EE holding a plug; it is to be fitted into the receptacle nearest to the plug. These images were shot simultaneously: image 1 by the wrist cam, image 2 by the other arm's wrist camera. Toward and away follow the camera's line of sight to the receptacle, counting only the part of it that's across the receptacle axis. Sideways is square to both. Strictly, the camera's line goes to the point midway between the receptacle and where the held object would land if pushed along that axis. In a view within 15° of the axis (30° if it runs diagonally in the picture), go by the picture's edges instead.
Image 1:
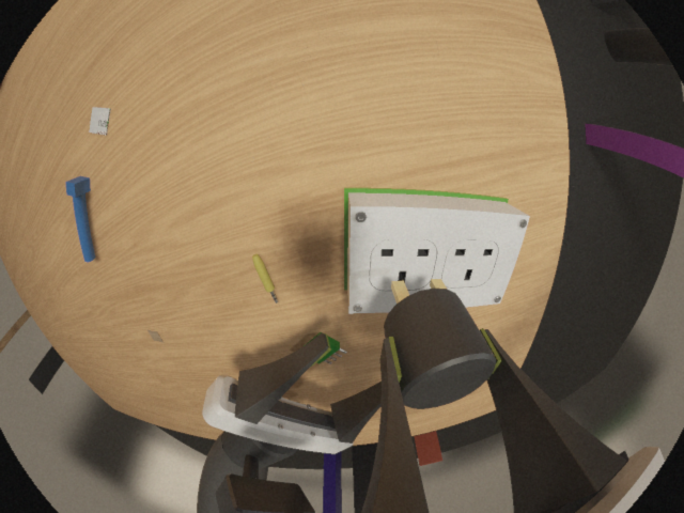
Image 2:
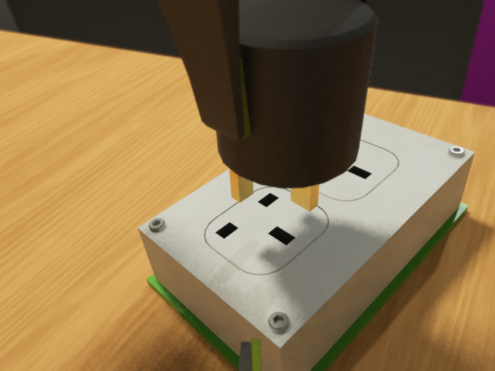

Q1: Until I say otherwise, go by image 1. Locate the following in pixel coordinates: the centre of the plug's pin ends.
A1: (413, 296)
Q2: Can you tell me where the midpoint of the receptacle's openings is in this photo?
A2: (403, 266)
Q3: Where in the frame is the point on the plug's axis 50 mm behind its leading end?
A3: (444, 371)
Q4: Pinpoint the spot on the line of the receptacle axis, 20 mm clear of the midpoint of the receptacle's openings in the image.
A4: (412, 286)
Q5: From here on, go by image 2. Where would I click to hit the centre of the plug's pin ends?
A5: (286, 193)
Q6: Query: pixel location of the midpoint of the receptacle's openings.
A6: (266, 225)
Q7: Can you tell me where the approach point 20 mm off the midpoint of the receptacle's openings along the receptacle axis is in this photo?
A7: (262, 183)
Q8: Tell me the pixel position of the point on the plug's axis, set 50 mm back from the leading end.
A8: (289, 45)
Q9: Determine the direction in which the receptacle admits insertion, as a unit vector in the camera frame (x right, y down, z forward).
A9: [0.10, 0.78, 0.62]
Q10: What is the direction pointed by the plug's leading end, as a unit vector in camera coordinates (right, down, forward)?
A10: [0.04, 0.78, 0.62]
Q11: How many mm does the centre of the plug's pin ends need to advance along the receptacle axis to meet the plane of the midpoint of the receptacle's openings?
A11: 18.0 mm
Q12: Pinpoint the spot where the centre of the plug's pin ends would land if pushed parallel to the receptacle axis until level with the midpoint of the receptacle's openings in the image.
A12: (288, 232)
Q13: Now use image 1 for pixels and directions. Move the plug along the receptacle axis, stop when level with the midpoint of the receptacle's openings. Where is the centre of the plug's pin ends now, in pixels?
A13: (406, 278)
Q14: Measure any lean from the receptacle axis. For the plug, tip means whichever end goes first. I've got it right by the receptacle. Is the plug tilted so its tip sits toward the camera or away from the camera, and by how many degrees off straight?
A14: Tip toward the camera, 3°
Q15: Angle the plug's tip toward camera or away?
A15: away
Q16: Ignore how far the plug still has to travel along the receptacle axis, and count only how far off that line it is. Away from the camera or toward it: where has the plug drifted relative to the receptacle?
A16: Away from it
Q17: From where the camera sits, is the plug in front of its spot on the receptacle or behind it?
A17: behind
